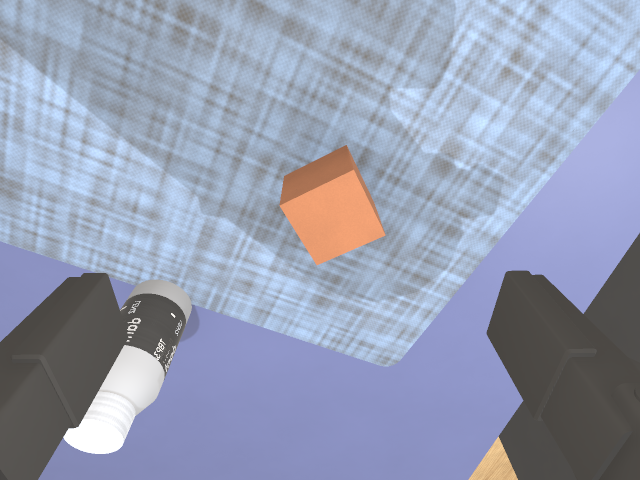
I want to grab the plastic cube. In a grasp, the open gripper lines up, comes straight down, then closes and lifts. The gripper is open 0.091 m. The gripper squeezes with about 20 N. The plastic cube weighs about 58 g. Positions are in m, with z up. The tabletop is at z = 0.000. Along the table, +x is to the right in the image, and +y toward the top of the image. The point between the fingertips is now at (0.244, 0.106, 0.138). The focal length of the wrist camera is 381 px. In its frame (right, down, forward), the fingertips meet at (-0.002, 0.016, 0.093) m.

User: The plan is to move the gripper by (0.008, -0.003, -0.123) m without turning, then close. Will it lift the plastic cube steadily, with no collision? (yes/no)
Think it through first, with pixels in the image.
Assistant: Open fingertips: (238, 155) and (410, 155)
Their height above the table: 0.015 m
Way in: clear.
The fingers overlap it by 0.025 m from their tips.
They meet a corner or a slope.
That's too steep for friction to hold.
Answer: no

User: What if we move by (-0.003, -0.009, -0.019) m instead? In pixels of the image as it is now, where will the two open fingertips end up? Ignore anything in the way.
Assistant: (143, 289) and (449, 287)

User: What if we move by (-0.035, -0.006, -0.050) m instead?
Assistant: (85, 227) and (338, 227)

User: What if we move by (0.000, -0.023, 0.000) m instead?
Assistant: (142, 373) and (474, 369)

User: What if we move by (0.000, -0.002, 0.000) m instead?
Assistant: (119, 311) and (490, 308)

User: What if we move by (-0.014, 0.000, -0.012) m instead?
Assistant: (84, 277) and (424, 276)

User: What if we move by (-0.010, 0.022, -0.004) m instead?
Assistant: (56, 218) and (467, 218)
